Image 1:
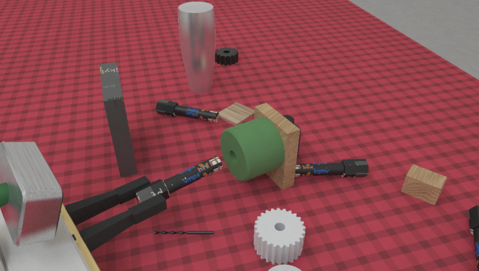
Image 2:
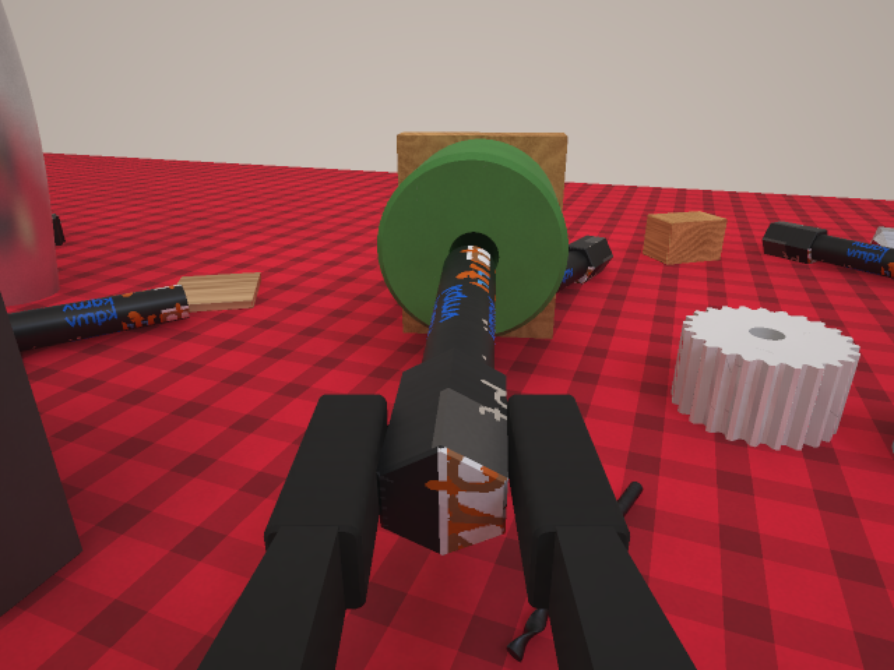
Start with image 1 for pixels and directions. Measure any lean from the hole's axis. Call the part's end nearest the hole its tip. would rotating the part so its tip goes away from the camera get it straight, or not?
yes

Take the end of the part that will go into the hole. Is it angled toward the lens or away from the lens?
Toward the lens

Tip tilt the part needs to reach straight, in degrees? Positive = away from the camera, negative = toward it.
+2.6°

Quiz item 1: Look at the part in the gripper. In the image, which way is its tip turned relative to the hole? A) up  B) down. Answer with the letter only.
A

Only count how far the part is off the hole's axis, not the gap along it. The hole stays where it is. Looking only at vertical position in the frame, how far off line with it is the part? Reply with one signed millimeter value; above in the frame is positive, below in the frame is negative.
+0.7 mm

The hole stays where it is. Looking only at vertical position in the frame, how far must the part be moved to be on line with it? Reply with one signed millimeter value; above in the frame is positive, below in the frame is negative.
-0.7 mm

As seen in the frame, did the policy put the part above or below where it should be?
Above
